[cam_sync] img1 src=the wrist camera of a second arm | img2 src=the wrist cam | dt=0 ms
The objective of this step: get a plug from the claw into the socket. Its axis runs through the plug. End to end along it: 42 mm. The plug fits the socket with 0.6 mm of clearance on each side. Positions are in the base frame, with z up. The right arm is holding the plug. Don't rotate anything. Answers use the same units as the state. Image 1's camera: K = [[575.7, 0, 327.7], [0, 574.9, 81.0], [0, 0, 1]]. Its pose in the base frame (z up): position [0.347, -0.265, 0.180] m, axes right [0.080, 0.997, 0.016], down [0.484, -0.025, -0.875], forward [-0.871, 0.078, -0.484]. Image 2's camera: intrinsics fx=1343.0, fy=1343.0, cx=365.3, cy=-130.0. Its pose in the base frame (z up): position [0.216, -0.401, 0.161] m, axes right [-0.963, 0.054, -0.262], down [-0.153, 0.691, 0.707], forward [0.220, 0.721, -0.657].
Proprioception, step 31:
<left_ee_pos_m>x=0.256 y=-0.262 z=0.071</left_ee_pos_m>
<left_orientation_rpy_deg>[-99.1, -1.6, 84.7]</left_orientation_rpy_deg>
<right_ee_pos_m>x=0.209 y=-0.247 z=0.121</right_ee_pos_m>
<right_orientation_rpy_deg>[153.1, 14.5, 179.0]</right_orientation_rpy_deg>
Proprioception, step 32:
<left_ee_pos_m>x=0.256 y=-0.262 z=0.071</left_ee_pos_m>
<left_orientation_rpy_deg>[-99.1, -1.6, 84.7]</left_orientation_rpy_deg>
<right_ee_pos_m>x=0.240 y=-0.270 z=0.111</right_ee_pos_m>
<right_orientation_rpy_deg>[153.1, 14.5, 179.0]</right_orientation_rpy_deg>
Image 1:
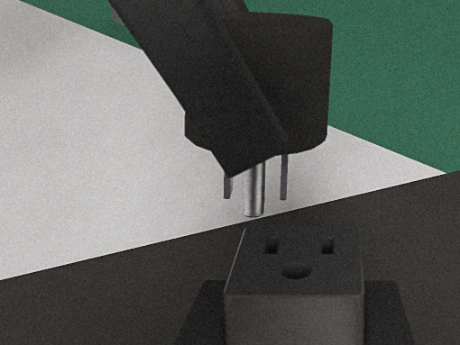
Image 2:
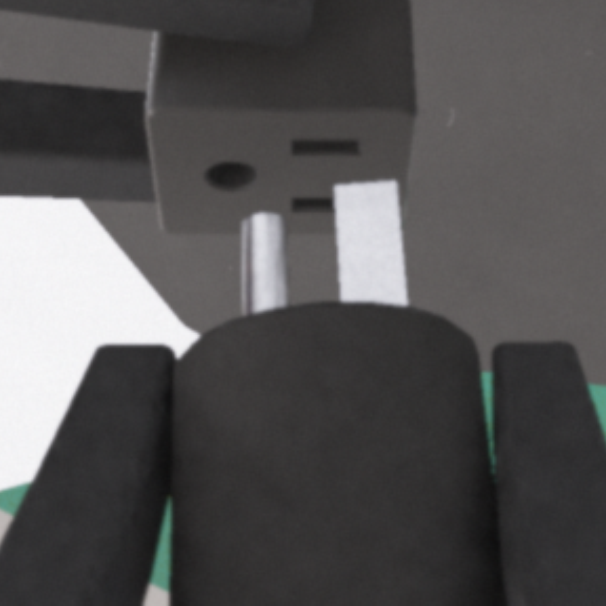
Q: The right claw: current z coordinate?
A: 0.111 m
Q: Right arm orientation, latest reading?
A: [153.1, 14.5, 179.0]
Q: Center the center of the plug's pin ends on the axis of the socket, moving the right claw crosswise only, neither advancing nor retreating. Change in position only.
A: x=0.005 y=0.009 z=0.001
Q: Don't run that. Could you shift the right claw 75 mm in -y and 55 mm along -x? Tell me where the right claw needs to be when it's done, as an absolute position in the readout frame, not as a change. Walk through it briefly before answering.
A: Now at x=0.240 y=-0.270 z=0.111
Move by x=-0.055 y=-0.075 z=0.000
x: 0.240 - 0.055 = 0.185
y: -0.270 - 0.075 = -0.345
z: 0.111 + 0.000 = 0.111
Final answer: x=0.185 y=-0.345 z=0.111
